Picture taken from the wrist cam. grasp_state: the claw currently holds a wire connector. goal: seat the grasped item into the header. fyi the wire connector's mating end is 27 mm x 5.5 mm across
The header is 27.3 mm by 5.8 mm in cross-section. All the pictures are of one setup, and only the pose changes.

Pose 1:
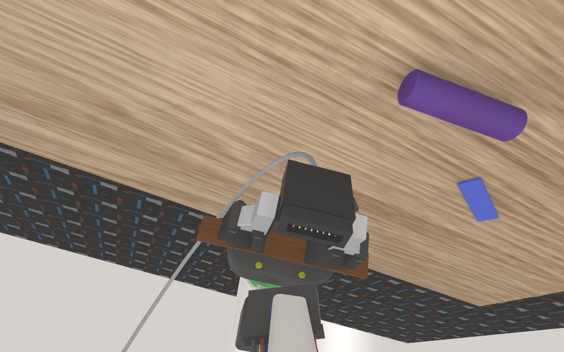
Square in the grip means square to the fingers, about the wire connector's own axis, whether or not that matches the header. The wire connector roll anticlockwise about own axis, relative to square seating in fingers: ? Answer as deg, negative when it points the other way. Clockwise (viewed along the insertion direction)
+24

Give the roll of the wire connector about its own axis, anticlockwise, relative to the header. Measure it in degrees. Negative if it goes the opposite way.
+24

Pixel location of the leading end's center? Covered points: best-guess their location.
(283, 290)

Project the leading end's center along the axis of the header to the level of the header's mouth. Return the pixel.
(289, 230)

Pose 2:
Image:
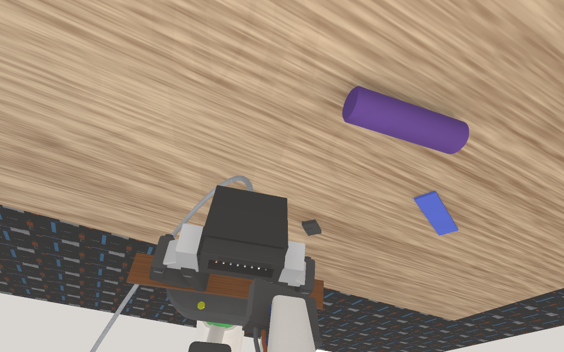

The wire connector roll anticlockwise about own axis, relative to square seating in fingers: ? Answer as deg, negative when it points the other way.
-14

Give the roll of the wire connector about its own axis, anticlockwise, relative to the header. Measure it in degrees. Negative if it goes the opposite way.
-14

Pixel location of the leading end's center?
(283, 291)

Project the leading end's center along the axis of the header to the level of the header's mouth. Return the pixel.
(283, 275)

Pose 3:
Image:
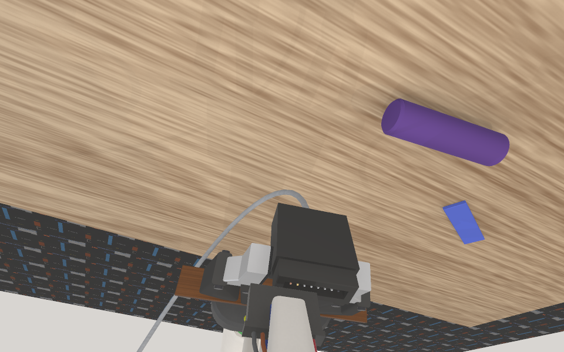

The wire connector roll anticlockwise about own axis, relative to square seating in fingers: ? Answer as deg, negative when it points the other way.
0

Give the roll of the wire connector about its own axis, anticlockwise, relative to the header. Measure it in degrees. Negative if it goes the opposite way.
0

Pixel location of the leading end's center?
(282, 292)

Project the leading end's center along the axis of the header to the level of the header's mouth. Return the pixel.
(282, 285)

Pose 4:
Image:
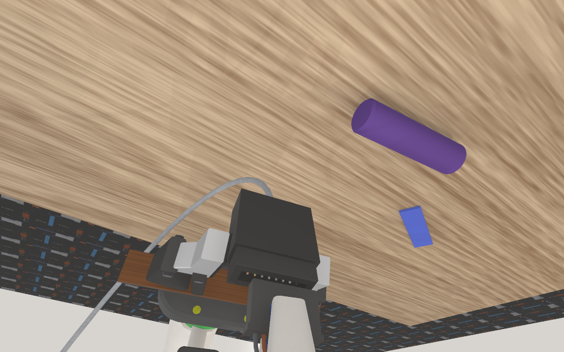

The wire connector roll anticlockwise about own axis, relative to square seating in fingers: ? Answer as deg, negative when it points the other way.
-9

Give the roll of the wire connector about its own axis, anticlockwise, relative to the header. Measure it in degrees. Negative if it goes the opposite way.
0

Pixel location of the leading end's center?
(283, 287)

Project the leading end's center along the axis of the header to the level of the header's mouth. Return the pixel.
(283, 285)

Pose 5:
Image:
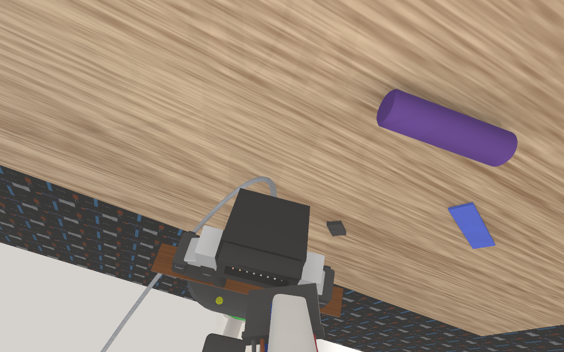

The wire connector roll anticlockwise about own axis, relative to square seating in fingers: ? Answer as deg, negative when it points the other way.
+24

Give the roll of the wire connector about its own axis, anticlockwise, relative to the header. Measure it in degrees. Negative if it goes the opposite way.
+24

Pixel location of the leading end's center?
(283, 290)

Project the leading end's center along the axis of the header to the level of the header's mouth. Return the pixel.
(284, 281)

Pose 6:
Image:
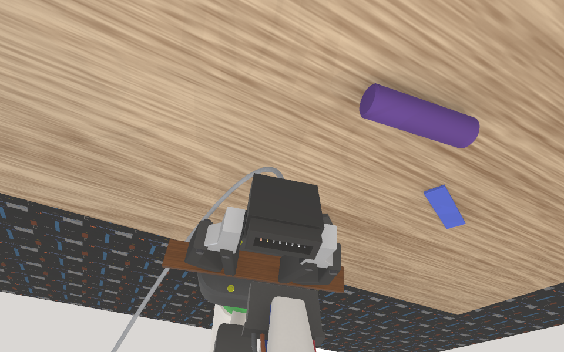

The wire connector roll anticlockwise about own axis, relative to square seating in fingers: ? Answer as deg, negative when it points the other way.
0

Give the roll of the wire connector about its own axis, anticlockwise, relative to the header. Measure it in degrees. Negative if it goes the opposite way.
0

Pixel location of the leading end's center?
(283, 289)

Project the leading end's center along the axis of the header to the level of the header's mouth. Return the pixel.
(283, 246)
